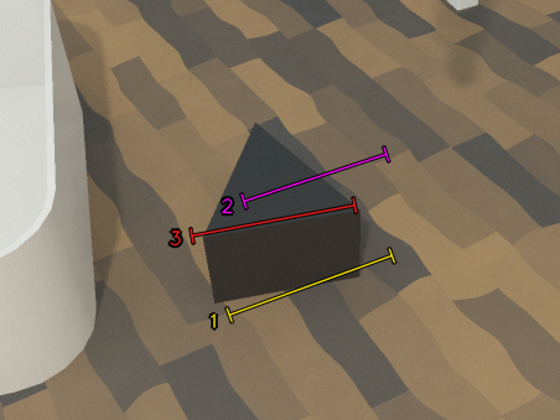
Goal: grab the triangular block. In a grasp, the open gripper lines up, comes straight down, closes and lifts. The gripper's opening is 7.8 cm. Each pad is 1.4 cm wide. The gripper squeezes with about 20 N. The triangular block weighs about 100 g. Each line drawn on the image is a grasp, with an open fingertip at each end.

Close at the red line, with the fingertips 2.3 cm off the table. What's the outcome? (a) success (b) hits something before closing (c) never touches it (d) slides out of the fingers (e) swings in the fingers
a
